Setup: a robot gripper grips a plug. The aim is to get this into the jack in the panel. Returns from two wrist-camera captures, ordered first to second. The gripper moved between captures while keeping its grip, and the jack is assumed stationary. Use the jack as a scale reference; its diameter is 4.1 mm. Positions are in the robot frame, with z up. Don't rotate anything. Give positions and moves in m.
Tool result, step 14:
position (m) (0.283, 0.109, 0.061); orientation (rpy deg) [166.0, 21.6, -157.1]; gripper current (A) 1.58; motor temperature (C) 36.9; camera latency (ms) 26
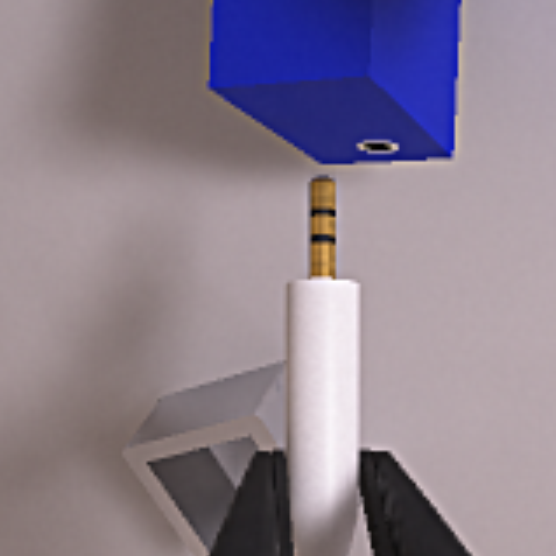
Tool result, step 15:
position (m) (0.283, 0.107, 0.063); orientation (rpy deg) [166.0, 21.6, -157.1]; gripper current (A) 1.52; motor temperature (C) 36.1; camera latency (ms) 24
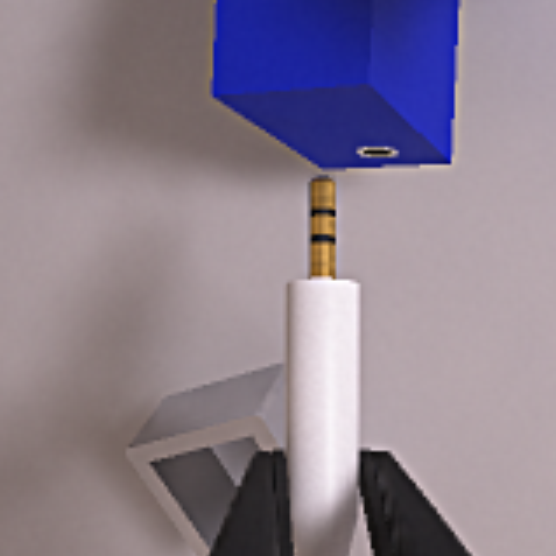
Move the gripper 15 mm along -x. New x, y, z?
(0.268, 0.107, 0.063)
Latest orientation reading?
[166.0, 21.6, -157.1]
